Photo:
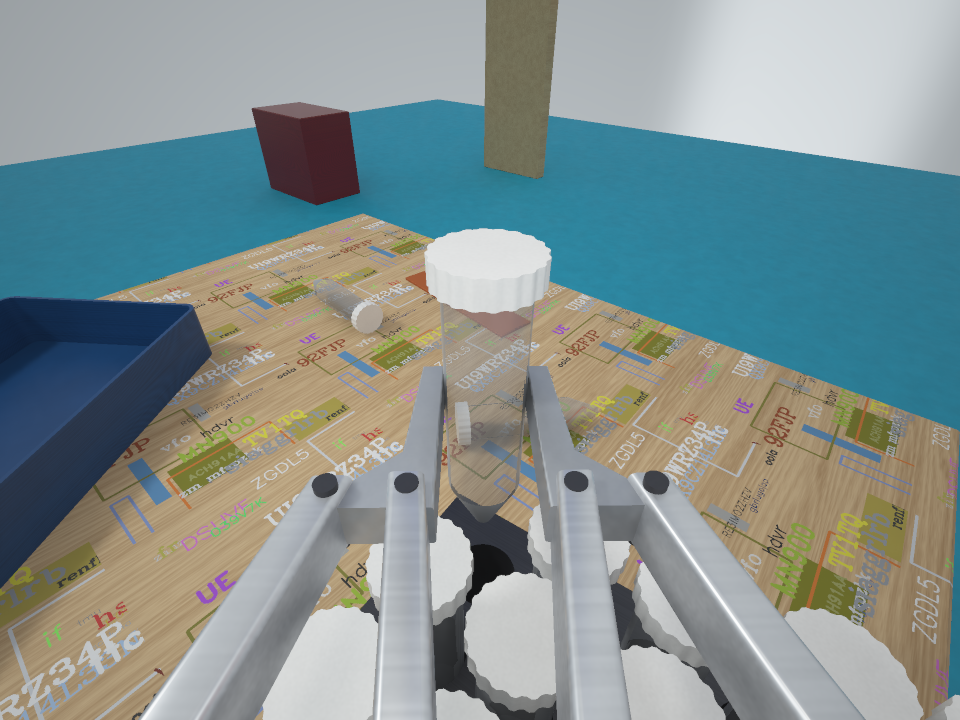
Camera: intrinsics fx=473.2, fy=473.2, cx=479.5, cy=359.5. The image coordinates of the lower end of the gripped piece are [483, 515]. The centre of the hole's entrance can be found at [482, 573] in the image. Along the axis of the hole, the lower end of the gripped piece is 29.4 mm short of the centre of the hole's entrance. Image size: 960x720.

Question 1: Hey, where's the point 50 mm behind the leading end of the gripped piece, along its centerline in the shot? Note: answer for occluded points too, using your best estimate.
[485, 399]
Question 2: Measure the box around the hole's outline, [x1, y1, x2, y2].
[450, 544, 514, 605]
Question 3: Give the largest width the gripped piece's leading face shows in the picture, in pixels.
16 px
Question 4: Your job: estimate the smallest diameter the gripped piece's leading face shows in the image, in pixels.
14 px
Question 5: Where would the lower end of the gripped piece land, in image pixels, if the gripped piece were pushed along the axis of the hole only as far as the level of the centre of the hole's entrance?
[482, 565]
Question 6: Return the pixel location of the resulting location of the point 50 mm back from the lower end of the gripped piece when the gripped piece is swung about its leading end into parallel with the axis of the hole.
[485, 400]
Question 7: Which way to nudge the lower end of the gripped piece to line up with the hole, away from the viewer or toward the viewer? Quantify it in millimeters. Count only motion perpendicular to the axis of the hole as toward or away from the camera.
Toward, 3.1 mm
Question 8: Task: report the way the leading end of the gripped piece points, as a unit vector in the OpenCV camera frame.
[-0.01, 0.81, 0.59]
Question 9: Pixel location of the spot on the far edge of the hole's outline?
[483, 544]
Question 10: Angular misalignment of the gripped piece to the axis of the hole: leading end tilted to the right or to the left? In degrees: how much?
0°
